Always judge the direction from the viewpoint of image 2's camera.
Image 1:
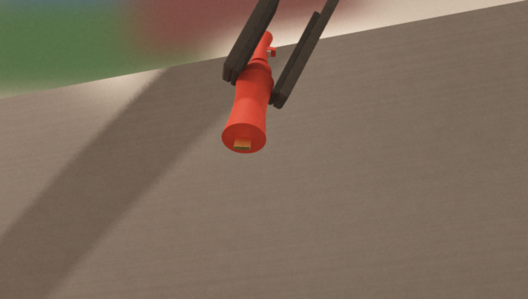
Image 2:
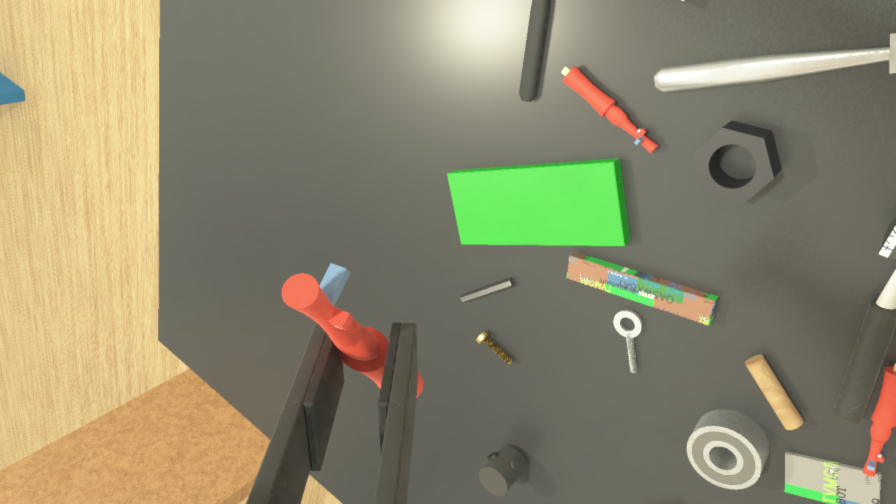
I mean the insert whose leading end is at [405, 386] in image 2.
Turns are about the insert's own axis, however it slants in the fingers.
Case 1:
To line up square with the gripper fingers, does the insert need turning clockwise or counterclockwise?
Counterclockwise

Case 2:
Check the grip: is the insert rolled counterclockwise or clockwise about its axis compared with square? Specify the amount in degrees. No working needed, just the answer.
Clockwise, 22.9°
